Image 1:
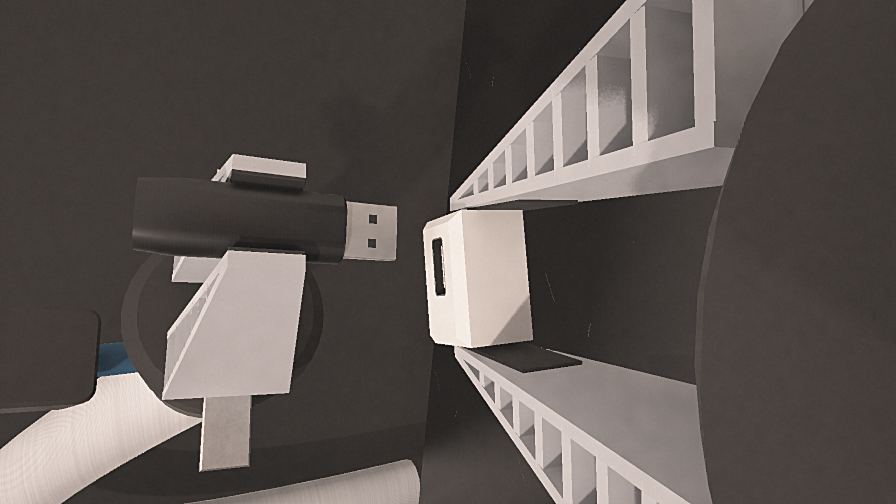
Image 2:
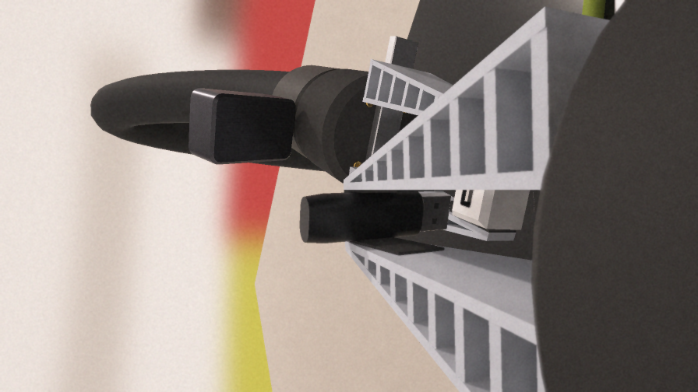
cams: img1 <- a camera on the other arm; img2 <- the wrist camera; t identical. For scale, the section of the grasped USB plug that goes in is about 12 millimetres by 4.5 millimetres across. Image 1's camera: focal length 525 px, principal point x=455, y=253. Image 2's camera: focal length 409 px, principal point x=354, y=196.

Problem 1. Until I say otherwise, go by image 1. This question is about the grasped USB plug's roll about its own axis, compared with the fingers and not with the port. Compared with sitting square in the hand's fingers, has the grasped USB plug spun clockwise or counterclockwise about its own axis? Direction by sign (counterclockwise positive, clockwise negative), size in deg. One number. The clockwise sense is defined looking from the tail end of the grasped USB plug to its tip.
-14
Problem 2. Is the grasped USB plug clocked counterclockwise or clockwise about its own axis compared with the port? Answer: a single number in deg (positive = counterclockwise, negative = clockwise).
-2
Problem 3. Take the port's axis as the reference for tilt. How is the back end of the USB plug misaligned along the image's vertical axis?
Tilted up
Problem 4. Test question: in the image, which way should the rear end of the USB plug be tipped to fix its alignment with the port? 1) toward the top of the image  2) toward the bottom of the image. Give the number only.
2
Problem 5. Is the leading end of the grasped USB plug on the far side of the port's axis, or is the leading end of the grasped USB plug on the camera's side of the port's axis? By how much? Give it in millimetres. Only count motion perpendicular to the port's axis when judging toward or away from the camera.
far side, 2.7 mm
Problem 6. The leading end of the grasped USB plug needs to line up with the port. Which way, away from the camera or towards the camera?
towards
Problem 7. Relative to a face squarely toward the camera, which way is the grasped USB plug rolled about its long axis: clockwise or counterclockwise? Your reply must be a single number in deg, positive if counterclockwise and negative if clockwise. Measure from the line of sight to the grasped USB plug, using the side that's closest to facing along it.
7
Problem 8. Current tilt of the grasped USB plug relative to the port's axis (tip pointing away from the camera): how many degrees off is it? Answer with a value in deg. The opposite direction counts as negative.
0
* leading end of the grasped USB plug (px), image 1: x=393, y=234
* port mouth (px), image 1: x=438, y=266
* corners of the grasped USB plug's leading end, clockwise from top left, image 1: x=391, y=209, x=398, y=206, x=396, y=260, x=389, y=261
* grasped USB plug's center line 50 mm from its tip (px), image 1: x=136, y=213
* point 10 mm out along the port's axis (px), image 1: x=397, y=268
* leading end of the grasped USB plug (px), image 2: x=445, y=210
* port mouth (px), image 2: x=468, y=188
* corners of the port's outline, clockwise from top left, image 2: x=466, y=169, x=476, y=171, x=469, y=207, x=460, y=204
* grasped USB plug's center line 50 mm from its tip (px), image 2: x=304, y=219
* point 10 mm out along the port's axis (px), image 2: x=445, y=186
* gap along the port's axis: 9.7 mm
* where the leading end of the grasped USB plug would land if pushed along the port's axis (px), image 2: x=467, y=211
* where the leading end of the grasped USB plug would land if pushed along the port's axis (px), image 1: x=433, y=233
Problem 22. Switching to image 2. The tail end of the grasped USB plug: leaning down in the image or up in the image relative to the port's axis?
down
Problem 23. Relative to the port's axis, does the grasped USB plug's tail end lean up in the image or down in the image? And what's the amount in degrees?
down, 5 degrees
